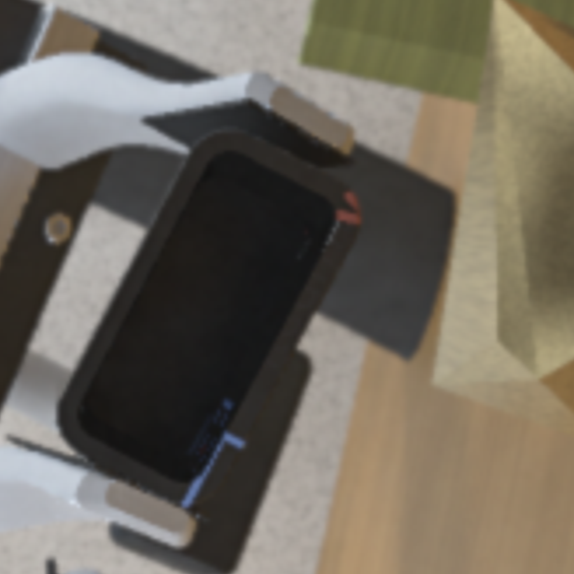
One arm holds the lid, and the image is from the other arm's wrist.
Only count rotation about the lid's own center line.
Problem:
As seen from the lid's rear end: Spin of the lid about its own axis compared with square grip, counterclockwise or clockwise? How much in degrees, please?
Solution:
Counterclockwise, 5.3°
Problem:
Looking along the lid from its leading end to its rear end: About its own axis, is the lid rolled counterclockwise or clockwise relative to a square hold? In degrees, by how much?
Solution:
Clockwise, 5.3°
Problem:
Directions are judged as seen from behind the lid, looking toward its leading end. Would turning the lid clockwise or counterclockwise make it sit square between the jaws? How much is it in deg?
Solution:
Clockwise, 5.3°
